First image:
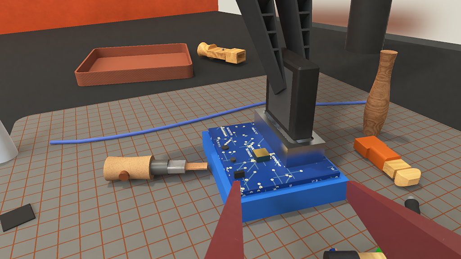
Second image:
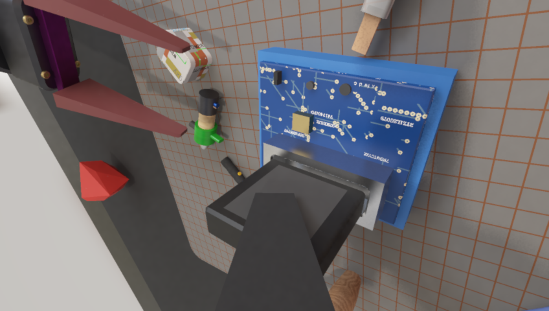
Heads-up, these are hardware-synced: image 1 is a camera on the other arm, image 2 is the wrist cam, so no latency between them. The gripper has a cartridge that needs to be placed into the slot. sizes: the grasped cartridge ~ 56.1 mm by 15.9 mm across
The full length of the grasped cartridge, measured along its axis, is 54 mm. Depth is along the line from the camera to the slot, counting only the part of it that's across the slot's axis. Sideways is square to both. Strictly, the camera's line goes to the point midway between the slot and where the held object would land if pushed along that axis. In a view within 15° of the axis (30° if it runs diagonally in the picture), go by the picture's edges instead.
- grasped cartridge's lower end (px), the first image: [286, 123]
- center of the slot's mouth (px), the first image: [286, 123]
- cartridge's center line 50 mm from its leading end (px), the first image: [291, 61]
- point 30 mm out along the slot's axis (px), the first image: [288, 88]
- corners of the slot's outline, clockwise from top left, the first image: [263, 110], [281, 108], [314, 139], [291, 143]
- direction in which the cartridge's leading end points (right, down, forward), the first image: [0.01, 0.88, 0.47]
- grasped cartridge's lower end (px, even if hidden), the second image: [314, 184]
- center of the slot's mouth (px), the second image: [314, 183]
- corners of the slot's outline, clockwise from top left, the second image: [271, 154], [369, 189], [363, 217], [271, 179]
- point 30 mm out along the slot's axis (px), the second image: [284, 214]
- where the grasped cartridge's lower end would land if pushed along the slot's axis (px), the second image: [314, 184]
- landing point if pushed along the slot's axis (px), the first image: [286, 123]
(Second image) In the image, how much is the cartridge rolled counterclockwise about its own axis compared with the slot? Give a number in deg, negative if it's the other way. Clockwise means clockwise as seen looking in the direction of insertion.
0.0
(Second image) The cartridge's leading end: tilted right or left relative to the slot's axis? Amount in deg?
left, 0.2°
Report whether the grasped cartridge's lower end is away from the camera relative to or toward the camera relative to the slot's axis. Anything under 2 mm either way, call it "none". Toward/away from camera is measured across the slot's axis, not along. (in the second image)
none
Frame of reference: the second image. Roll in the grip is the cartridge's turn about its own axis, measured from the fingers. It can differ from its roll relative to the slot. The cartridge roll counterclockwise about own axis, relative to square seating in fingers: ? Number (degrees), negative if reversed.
0.0
